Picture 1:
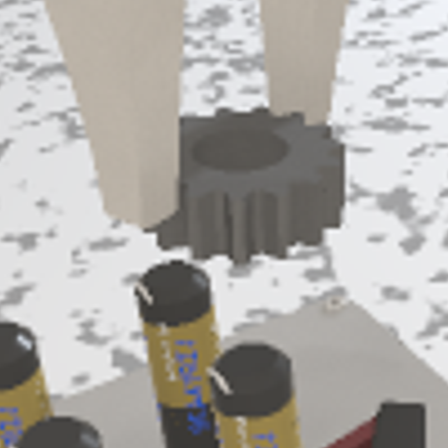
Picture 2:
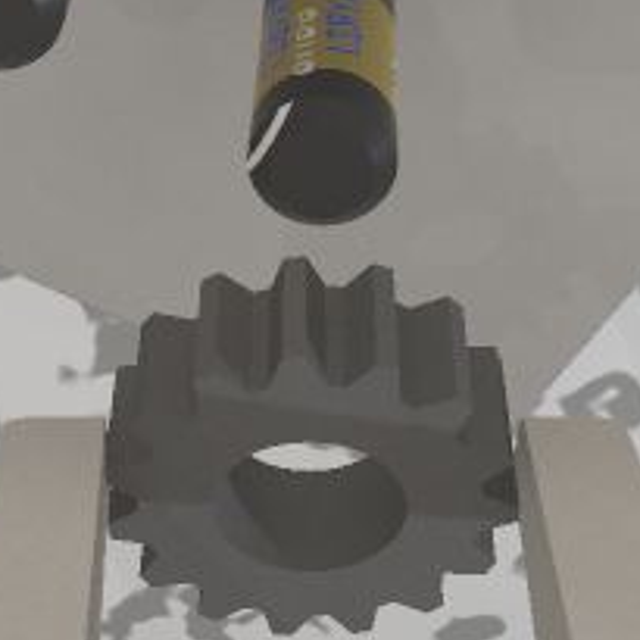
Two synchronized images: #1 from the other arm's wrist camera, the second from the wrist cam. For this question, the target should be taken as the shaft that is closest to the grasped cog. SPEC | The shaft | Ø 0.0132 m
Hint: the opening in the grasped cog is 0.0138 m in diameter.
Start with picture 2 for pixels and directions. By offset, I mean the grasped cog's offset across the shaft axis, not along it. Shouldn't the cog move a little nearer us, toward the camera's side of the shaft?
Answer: Yes

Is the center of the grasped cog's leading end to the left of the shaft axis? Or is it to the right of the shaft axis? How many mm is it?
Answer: left, 0.1 mm

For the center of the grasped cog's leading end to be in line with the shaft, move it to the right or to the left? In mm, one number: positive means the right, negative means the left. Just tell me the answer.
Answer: 0.1

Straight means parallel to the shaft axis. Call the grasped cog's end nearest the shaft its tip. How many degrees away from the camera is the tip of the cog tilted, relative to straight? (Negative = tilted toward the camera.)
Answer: -4.4°
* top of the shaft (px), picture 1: (248, 358)
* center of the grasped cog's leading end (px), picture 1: (243, 212)
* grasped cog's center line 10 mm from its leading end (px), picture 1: (240, 150)
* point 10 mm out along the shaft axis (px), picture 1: (240, 305)
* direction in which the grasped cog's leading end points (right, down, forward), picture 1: [-0.03, 0.87, 0.49]
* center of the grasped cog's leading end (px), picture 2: (309, 408)
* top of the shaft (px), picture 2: (321, 175)
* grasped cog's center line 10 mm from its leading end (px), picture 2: (309, 507)
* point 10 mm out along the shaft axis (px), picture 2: (318, 241)
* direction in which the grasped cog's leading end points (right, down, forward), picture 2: [0.03, -0.71, 0.70]
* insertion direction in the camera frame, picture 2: [0.07, -0.65, 0.76]
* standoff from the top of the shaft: 27.3 mm
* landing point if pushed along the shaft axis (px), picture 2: (318, 207)
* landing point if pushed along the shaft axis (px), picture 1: (264, 364)

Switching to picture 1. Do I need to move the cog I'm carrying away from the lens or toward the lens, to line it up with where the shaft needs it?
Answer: I need to move it away from the lens.
